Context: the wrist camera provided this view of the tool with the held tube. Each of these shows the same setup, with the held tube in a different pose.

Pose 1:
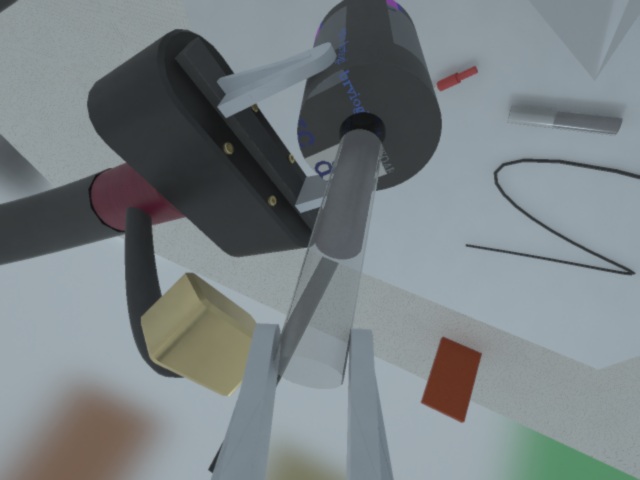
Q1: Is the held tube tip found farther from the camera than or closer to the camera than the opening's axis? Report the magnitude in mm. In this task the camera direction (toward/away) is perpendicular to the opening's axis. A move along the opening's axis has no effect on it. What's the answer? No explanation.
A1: 0.4 mm closer
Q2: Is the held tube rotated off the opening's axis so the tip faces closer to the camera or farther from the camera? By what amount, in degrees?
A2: 0°
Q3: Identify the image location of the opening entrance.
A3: (362, 133)
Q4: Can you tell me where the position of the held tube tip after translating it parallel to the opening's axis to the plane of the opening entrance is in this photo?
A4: (360, 133)
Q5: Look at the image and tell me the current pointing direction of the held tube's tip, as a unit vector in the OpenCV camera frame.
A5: [0.21, -0.73, 0.65]

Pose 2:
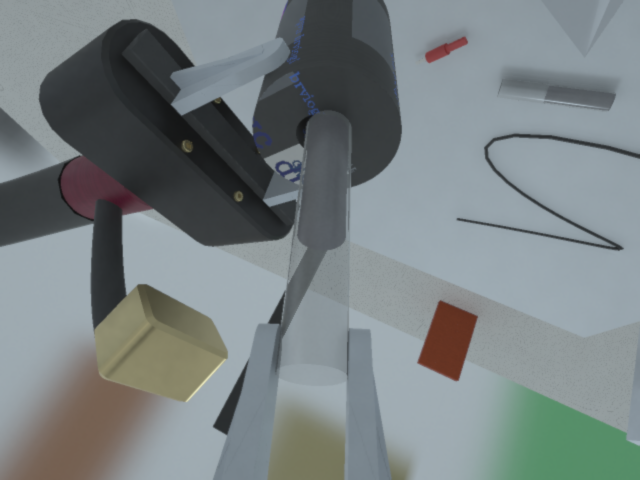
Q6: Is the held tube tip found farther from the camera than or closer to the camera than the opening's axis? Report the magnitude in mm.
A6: 5.3 mm closer
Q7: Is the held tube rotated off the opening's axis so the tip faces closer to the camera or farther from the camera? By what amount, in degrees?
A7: 1° closer
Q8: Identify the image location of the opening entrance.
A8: (320, 135)
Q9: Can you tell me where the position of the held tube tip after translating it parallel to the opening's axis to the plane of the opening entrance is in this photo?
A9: (329, 123)
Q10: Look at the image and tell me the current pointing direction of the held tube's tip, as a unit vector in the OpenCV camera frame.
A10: [0.06, -0.81, 0.59]
